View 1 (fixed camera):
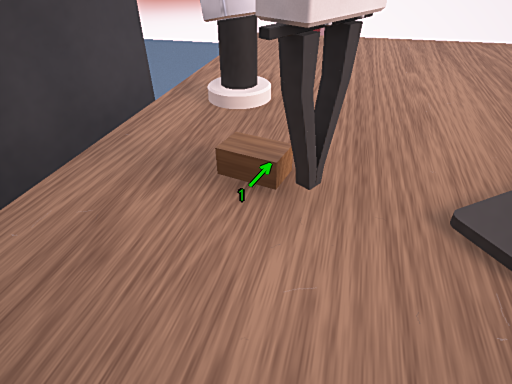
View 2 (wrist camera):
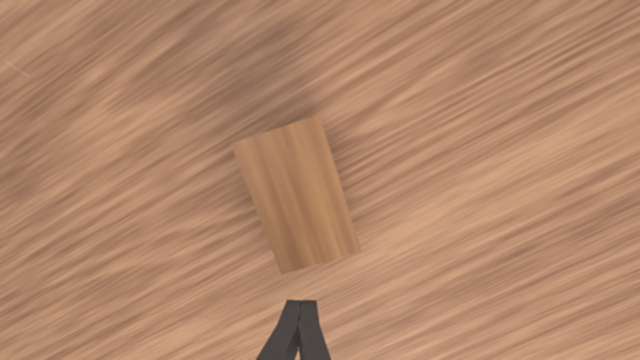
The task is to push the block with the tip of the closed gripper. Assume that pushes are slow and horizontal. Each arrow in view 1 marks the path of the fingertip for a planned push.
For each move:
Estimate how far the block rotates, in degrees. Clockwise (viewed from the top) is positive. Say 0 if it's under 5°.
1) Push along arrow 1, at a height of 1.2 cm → -39
